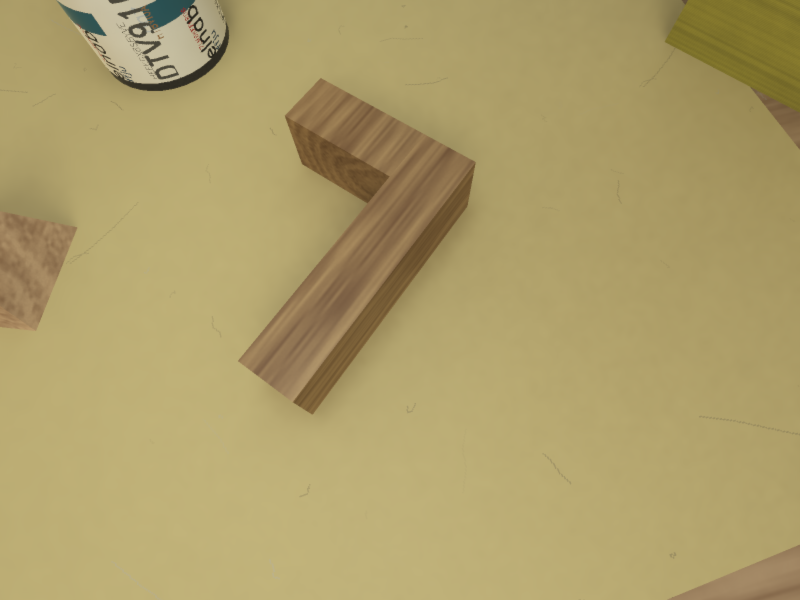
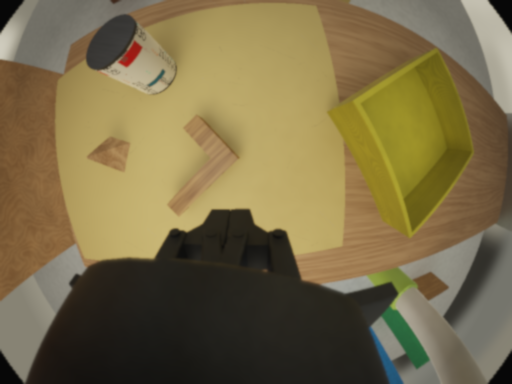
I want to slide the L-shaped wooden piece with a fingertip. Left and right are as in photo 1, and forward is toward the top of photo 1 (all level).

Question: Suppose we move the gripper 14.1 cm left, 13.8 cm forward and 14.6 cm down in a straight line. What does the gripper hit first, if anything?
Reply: The can
